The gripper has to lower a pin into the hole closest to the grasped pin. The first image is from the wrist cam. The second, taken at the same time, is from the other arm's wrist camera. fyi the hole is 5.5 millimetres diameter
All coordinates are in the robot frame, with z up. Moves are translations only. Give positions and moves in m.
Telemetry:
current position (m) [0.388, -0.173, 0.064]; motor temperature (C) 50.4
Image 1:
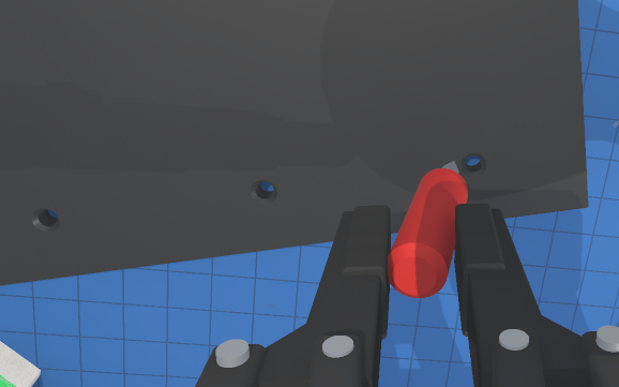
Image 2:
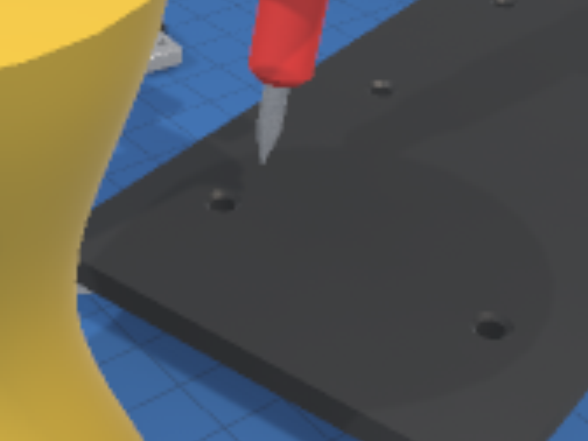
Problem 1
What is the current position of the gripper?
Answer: [0.388, -0.173, 0.064]
